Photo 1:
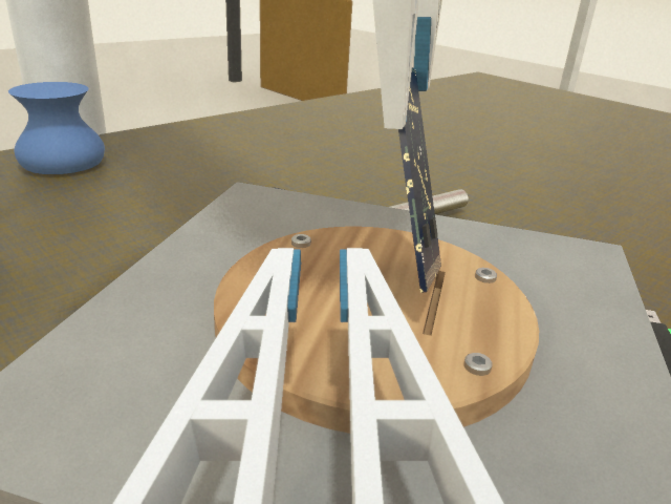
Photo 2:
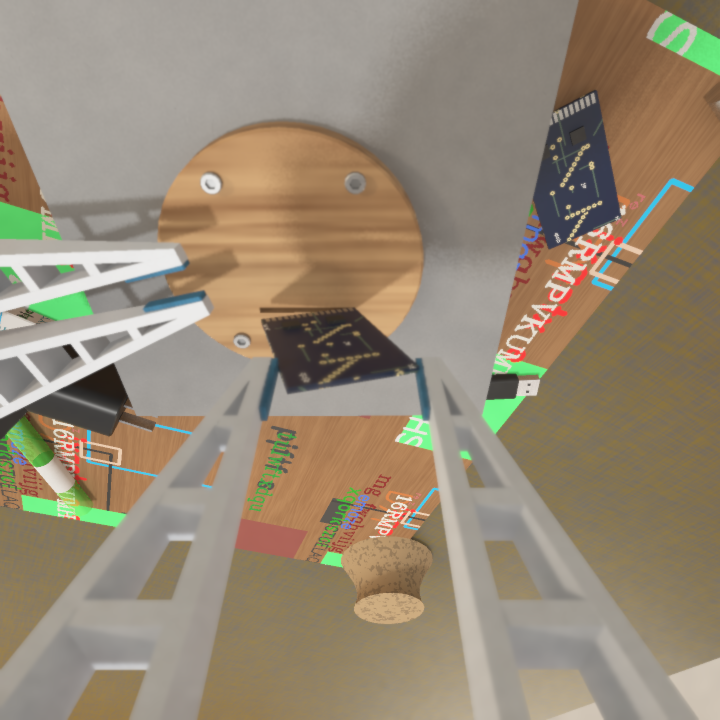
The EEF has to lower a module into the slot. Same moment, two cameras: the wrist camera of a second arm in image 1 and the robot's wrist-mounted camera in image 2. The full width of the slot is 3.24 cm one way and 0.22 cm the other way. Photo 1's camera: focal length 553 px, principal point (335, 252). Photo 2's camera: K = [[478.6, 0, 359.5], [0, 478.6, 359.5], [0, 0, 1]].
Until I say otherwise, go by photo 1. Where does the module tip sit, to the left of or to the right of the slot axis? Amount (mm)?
2 mm left
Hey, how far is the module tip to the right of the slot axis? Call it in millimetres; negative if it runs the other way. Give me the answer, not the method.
-2
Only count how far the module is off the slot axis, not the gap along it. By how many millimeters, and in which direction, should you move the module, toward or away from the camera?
1 mm toward the camera
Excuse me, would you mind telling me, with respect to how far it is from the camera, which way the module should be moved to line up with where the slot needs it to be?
Nearer the camera
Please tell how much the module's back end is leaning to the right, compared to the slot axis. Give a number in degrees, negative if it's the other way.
-16
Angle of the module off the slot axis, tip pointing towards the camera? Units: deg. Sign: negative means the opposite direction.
18
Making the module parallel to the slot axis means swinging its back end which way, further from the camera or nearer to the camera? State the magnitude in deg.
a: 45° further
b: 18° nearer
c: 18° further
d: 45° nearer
b
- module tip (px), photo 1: (432, 278)
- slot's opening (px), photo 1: (435, 300)
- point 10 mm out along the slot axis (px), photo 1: (440, 268)
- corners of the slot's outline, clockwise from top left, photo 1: (437, 270), (445, 271), (431, 335), (422, 333)
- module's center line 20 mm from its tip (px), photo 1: (422, 203)
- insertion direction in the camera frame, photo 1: [-0.06, 0.88, 0.48]
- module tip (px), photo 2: (308, 315)
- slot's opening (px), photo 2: (306, 310)
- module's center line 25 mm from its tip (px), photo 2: (325, 338)
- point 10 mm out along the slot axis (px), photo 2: (303, 326)
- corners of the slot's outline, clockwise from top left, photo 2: (259, 307), (353, 307), (353, 312), (260, 312)
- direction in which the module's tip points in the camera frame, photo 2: [-0.29, -0.35, 0.89]
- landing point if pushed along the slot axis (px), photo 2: (310, 305)
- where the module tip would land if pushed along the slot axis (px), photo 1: (429, 296)
